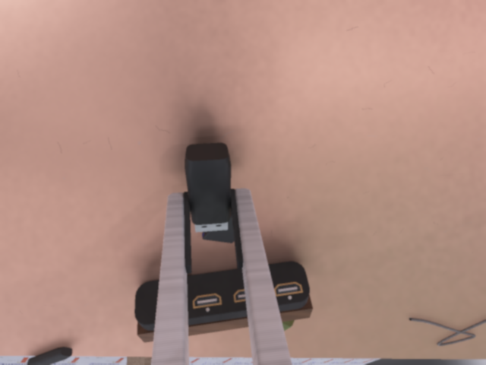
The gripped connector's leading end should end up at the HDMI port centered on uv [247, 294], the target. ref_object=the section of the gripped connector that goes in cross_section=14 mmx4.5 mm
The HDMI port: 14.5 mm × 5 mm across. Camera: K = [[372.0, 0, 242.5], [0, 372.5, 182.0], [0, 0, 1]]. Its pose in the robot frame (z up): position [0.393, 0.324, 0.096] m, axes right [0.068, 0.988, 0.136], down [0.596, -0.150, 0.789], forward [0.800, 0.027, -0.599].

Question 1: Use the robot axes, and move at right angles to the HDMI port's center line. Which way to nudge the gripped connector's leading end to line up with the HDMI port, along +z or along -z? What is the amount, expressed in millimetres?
7 mm +z

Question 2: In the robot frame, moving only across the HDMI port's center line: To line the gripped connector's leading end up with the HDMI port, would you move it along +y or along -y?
+y

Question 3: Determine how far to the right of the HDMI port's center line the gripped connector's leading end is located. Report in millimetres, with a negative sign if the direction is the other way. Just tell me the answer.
-14

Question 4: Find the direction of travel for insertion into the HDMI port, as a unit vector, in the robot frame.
[1.00, -0.04, 0.00]

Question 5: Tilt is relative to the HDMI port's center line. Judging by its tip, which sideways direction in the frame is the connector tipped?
Left

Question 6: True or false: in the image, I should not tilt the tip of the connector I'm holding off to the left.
True

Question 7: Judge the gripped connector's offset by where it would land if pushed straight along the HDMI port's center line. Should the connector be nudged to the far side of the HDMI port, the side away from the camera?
No

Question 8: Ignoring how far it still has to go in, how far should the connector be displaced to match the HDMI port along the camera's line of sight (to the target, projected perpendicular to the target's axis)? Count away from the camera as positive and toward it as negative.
-7 mm

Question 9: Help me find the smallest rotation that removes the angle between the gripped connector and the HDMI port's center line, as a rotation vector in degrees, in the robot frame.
[0, 0, 4]

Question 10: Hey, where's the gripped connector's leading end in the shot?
(211, 226)

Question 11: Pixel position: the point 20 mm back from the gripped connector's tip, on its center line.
(209, 200)

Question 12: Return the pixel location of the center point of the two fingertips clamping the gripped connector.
(209, 194)

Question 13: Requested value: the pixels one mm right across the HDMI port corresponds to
1.7

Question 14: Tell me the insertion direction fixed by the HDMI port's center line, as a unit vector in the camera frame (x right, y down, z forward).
[0.03, 0.60, 0.80]

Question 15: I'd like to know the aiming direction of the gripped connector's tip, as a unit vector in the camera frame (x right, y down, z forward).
[-0.04, 0.61, 0.79]

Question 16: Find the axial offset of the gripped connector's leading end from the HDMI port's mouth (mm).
70

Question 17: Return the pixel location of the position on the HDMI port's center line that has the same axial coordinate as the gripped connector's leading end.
(244, 236)

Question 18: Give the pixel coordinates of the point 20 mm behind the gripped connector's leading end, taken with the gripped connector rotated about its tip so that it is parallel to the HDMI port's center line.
(206, 201)

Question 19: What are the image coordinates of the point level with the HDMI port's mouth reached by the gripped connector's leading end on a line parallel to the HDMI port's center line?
(222, 286)

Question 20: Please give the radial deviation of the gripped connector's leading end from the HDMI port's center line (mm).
15
